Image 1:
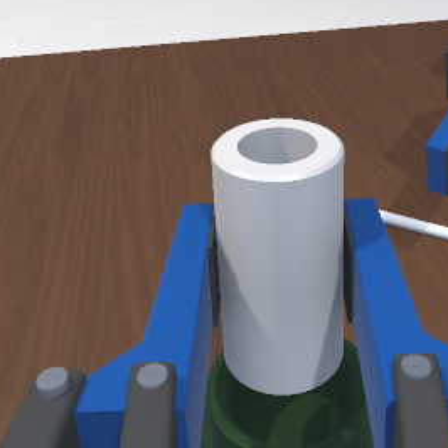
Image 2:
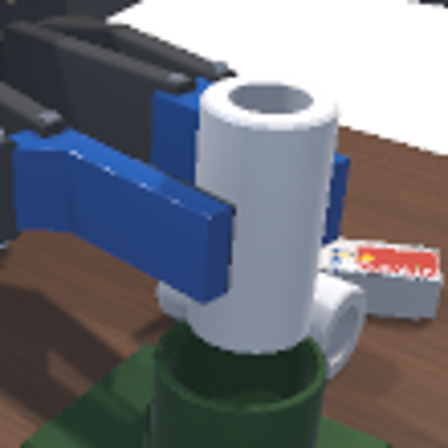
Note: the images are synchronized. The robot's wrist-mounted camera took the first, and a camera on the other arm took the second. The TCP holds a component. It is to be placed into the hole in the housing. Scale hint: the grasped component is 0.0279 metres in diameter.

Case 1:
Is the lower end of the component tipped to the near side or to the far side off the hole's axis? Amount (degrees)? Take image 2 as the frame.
0.0 degrees
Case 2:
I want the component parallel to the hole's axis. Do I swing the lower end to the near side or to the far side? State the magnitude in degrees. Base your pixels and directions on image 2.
0.0 degrees
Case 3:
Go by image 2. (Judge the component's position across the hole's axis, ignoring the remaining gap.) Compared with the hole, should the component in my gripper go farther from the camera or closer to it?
It should go closer to the camera.
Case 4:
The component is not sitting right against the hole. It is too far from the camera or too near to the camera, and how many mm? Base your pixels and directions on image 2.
Too far from the camera, by 1.2 mm.
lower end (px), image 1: (283, 347)
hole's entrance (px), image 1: (291, 381)
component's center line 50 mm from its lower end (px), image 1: (277, 155)
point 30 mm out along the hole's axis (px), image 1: (288, 276)
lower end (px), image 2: (248, 318)
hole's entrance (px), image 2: (240, 357)
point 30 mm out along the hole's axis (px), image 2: (251, 244)
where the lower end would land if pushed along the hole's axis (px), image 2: (244, 355)
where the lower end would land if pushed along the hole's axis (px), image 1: (284, 382)
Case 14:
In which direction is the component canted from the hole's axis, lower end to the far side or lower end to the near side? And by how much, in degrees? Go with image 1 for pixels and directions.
near side, 0.1 degrees
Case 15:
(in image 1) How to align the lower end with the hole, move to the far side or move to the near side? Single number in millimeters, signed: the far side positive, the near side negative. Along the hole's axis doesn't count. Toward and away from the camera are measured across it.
0.0
